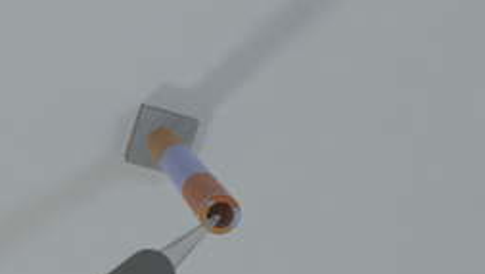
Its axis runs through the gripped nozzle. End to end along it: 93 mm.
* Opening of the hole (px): [220, 215]
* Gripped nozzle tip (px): [217, 216]
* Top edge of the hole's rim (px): [221, 201]
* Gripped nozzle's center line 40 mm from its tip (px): [165, 261]
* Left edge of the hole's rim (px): [207, 215]
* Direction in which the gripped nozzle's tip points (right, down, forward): [0.40, -0.24, 0.88]
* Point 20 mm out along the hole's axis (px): [239, 239]
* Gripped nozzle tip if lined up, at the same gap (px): [229, 226]
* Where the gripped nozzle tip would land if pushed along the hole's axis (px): [209, 205]
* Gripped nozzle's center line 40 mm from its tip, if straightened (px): [261, 272]

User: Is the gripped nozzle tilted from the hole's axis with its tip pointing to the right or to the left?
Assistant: Right

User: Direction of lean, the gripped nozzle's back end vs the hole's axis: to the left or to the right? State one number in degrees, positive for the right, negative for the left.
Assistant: -26

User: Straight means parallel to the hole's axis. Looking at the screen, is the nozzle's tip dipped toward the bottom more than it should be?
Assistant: Yes

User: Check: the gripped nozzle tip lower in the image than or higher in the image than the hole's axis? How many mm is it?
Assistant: Higher, 2 mm
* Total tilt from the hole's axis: 26 degrees
